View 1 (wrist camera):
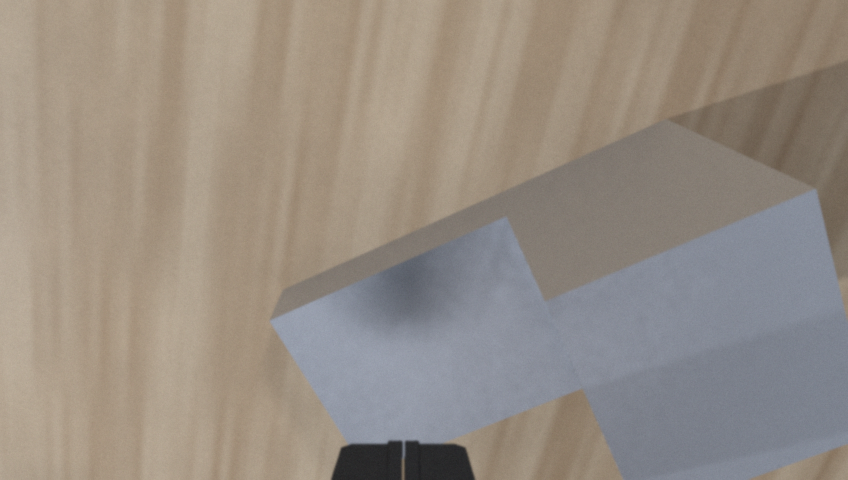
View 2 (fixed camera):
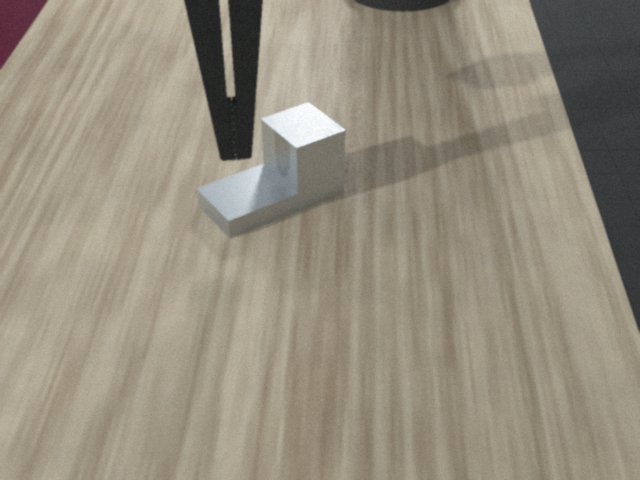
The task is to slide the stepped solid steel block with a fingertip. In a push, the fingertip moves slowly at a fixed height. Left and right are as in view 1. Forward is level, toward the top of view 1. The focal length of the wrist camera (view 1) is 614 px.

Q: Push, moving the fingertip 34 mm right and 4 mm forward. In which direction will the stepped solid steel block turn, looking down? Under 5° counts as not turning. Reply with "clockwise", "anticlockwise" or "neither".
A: anticlockwise
